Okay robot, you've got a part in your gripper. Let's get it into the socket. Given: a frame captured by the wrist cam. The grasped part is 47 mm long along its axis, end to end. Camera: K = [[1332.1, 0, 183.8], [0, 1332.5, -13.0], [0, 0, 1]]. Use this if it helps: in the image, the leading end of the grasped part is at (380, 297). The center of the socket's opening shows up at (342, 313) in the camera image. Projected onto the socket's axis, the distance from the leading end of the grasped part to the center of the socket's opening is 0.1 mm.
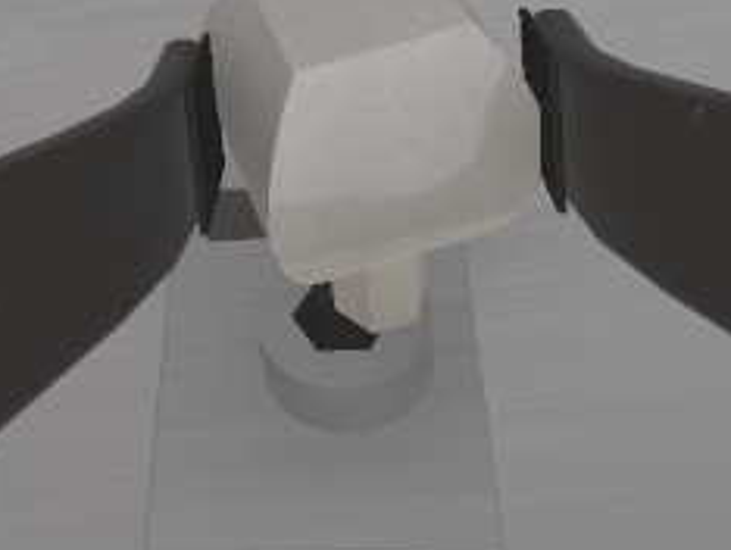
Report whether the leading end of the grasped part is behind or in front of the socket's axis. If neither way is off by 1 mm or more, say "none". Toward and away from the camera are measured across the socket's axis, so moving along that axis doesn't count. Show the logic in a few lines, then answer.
Leading end at (380, 297), socket at (342, 313)
Gap along the axis ≈ 0.1 mm
Pushed straight in, it lands at (380, 298)
Its miss has a component of 12.5 px away from the viewer
Scale that way ≈ 6.5 px/mm
Offset = 12.5 / 6.5 = 1.9 mm
Answer: Behind

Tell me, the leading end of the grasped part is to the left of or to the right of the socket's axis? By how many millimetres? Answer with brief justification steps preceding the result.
Leading end at (380, 297), socket at (342, 313)
Gap along the axis ≈ 0.1 mm
Pushed straight in, it lands at (380, 298)
Its miss has a component of 39.8 px to the right
Scale that way ≈ 8.17 px/mm
Offset = 39.8 / 8.17 = 4.9 mm
Answer: 4.9 mm right

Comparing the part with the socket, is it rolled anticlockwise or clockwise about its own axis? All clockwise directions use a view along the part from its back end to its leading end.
Anticlockwise

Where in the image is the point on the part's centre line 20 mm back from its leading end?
(370, 183)

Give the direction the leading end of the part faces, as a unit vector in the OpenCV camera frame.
[0.15, 0.79, 0.60]

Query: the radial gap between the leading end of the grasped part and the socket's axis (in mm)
5.2
